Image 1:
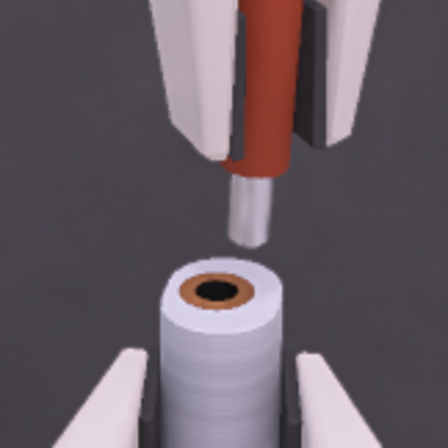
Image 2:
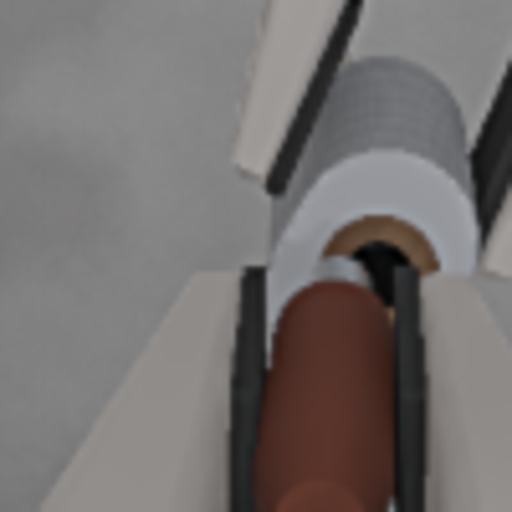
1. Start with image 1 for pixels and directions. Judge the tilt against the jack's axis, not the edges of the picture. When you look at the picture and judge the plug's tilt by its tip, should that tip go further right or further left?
The tip should go further right.
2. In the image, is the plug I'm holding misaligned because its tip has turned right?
No
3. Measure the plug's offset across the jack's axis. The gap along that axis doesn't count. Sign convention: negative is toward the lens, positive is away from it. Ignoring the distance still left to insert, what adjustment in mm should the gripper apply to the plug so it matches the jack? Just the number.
1.0
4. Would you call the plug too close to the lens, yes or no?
Yes
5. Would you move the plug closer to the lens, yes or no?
No
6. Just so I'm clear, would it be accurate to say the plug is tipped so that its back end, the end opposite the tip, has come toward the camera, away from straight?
Yes
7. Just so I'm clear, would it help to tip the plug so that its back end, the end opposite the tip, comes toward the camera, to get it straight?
No
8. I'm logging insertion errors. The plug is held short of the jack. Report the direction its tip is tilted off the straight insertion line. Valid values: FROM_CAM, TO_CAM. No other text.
FROM_CAM
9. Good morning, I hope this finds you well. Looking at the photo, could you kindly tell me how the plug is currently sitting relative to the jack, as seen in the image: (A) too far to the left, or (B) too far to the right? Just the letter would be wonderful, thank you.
B
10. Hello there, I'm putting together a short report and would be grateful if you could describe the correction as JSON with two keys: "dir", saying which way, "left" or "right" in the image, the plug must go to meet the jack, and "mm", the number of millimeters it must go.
{"dir": "left", "mm": 4.0}
